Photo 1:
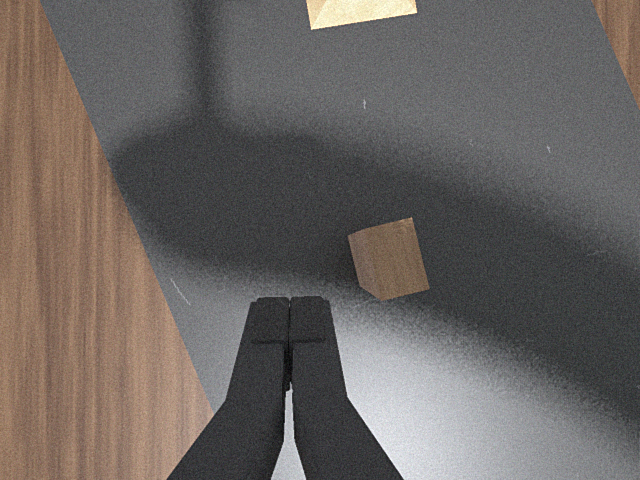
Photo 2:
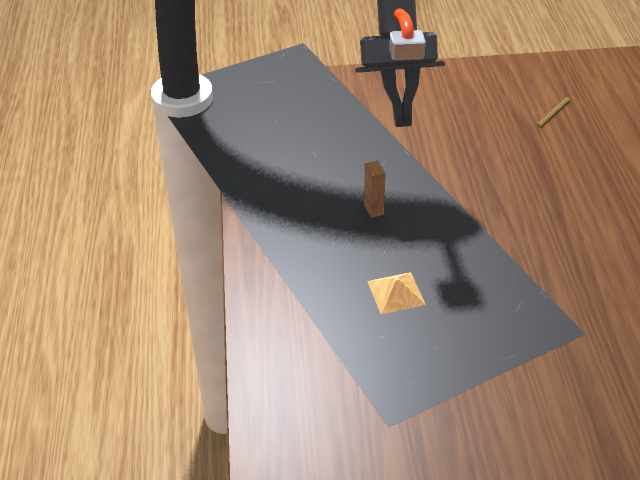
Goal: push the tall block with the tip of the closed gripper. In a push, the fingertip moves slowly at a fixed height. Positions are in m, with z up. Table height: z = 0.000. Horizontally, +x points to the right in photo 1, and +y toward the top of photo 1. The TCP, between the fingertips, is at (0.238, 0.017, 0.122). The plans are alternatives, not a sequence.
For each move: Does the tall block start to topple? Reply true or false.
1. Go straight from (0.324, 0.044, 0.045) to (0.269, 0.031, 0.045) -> true
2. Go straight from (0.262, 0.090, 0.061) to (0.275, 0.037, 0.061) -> true
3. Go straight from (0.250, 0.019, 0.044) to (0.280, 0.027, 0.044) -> true
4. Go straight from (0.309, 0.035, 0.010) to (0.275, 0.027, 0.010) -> false
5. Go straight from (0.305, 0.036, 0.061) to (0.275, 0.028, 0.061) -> true
